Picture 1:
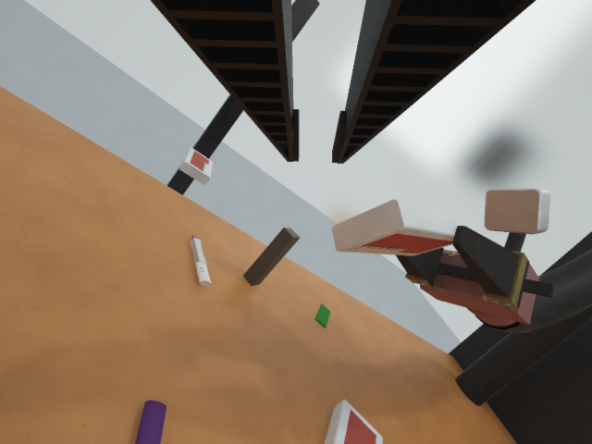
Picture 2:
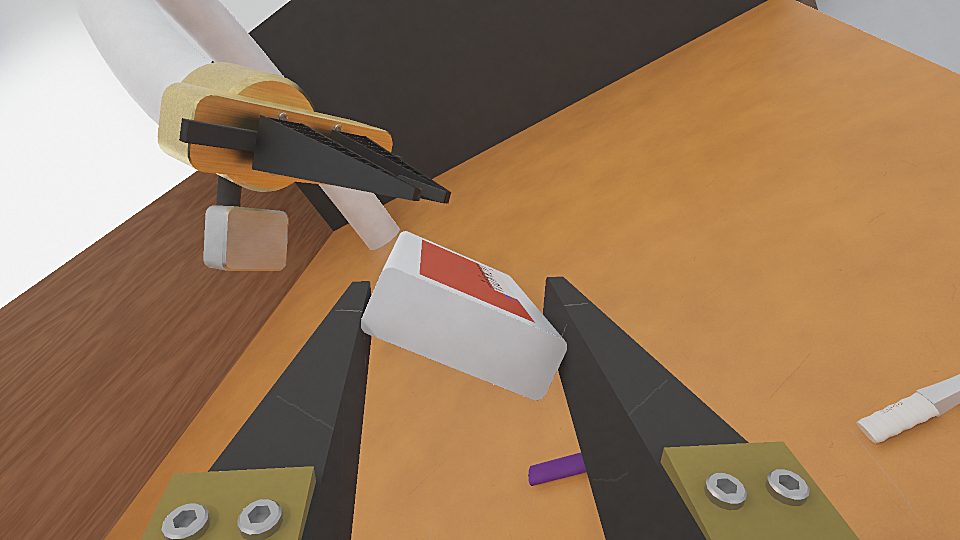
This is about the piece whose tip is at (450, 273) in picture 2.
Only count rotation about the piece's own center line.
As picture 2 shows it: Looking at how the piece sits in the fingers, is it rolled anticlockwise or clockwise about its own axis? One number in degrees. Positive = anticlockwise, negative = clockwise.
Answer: -25

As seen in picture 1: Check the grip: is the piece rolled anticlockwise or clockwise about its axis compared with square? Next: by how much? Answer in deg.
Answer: anticlockwise, 25 deg

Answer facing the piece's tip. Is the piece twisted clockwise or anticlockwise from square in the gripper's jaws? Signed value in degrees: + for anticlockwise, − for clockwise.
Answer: 25

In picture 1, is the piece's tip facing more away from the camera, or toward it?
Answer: toward

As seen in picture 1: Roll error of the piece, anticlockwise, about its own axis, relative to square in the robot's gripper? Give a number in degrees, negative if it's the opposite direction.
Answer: 25
